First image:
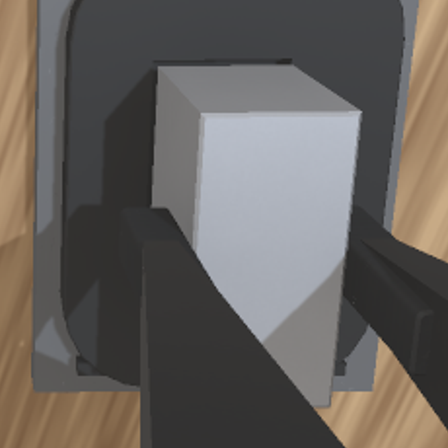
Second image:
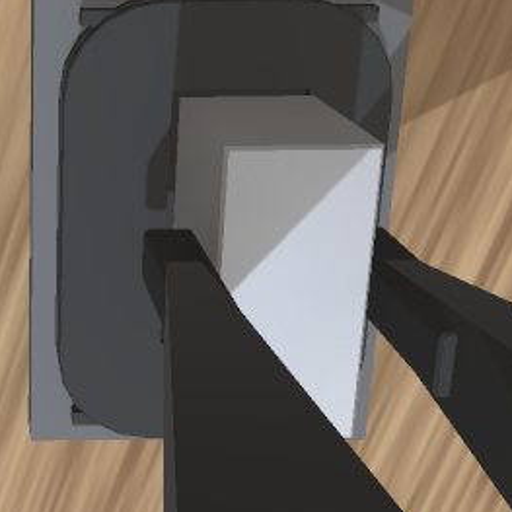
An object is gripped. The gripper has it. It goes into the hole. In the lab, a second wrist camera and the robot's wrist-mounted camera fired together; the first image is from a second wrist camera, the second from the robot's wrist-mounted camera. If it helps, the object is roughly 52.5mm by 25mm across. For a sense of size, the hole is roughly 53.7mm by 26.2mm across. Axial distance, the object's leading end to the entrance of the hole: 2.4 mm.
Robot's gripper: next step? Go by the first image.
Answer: It's lined up and straight, so push it straight in.
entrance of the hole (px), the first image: [213, 191]
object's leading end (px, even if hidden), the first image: [215, 195]
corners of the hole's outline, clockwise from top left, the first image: [153, 60], [291, 58], [269, 314], [141, 315]
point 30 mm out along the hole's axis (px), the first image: [260, 253]
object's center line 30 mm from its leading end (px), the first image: [262, 258]
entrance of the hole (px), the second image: [232, 220]
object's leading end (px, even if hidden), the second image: [236, 225]
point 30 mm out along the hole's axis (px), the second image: [278, 283]
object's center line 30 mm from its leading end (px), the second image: [285, 290]
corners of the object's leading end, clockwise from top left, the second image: [182, 99], [308, 97], [287, 343], [170, 343]
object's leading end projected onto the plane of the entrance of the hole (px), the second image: [233, 221]
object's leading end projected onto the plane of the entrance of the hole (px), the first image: [212, 191]
